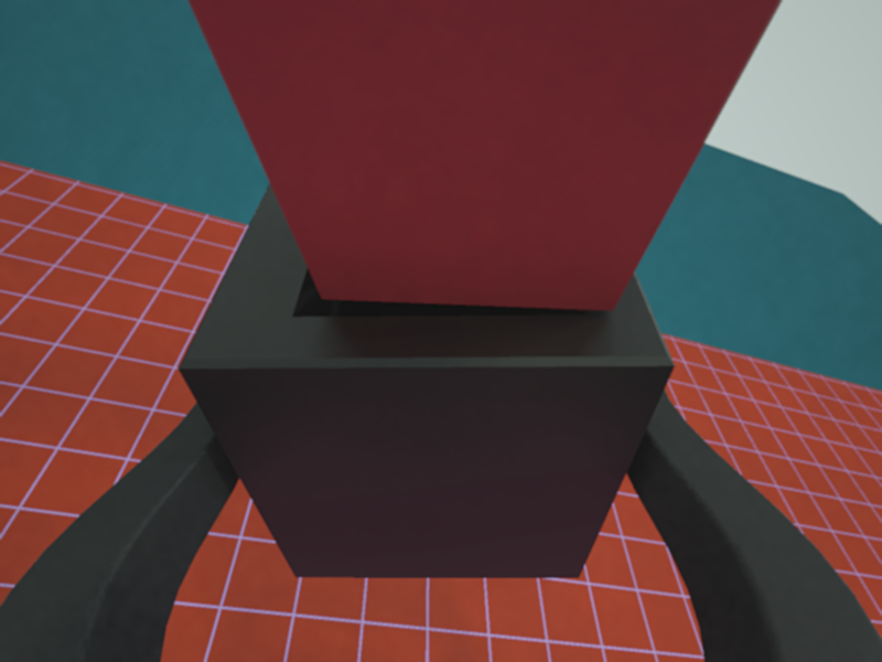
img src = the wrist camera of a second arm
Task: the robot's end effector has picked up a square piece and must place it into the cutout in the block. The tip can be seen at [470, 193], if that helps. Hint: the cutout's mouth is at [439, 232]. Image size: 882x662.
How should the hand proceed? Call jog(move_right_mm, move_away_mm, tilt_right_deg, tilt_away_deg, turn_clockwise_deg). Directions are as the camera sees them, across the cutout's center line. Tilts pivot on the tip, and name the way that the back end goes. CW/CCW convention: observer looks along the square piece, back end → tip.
jog(-4.8, 0.0, 0, 18, -3)

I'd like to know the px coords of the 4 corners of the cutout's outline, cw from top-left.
[336, 175], [545, 172], [586, 314], [291, 317]

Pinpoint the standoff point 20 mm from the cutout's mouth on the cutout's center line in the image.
[437, 105]

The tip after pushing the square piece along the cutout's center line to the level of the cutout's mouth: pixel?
[469, 232]

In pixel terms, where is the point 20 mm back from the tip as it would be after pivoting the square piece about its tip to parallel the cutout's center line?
[474, 47]

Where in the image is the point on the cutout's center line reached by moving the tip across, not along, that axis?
[438, 193]
